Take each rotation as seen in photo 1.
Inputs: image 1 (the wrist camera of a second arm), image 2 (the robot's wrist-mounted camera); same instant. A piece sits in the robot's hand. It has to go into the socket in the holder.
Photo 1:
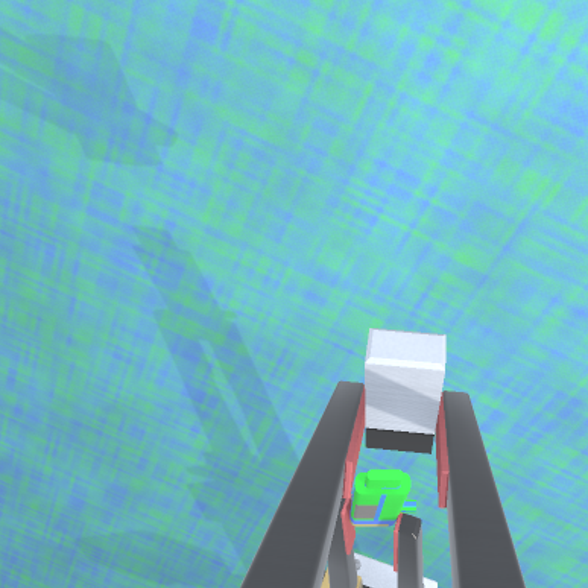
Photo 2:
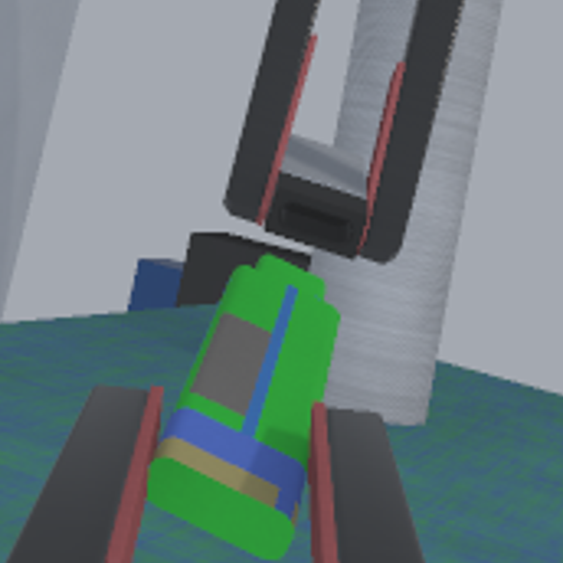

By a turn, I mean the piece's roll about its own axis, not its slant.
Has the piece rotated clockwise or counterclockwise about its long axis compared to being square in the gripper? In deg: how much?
18 degrees counterclockwise
